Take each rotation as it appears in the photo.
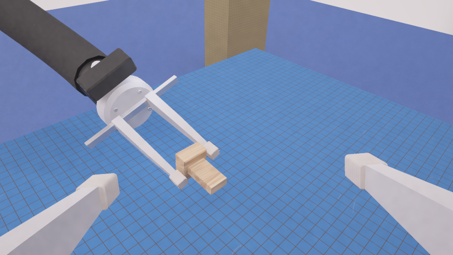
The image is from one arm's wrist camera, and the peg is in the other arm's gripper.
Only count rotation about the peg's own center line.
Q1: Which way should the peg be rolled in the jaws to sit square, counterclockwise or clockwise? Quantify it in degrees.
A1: 20° counterclockwise
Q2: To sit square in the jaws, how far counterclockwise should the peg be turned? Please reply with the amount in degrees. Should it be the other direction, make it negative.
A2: +20
